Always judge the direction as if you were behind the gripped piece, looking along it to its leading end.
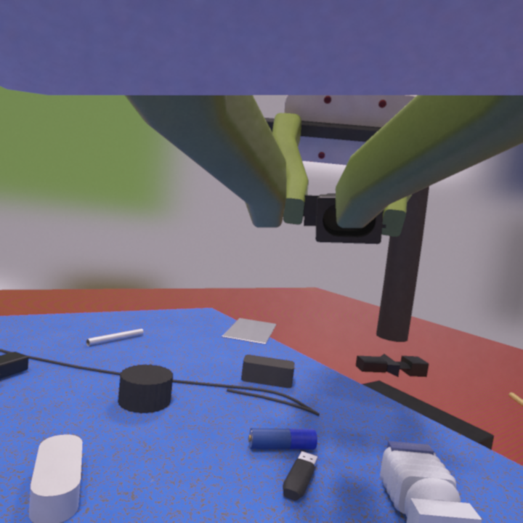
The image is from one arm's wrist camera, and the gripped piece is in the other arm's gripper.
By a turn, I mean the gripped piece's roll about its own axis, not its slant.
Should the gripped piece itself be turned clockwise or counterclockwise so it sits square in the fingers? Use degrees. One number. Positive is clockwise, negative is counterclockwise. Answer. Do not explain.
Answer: -5

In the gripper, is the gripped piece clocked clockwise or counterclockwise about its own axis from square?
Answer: Clockwise
